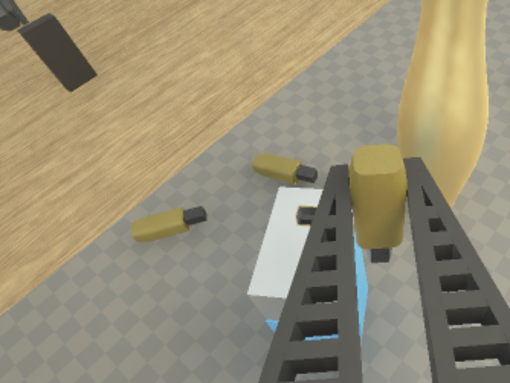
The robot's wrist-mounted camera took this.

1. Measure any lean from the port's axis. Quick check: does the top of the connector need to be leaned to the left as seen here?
Yes.
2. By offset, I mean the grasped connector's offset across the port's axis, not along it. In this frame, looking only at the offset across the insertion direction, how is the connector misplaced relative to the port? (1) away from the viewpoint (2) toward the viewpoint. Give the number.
2
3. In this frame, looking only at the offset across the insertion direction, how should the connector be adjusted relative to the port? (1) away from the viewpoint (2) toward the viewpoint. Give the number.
1
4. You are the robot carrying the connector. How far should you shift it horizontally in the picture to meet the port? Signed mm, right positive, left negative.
-20 mm
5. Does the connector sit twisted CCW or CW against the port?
It sits twisted 11° CCW.
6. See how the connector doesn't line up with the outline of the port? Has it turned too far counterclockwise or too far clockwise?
counterclockwise
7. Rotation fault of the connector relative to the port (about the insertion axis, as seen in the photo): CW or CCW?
CCW
